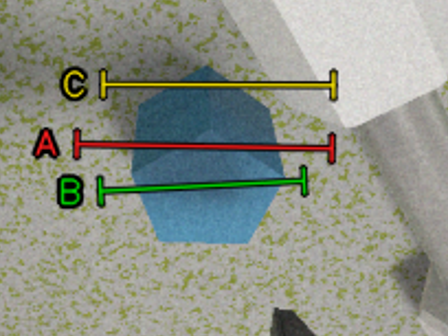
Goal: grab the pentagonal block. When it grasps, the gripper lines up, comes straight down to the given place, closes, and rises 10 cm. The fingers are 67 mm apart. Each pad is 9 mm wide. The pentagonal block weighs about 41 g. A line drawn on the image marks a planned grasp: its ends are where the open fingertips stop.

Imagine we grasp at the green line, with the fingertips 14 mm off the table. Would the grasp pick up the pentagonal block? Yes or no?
Yes
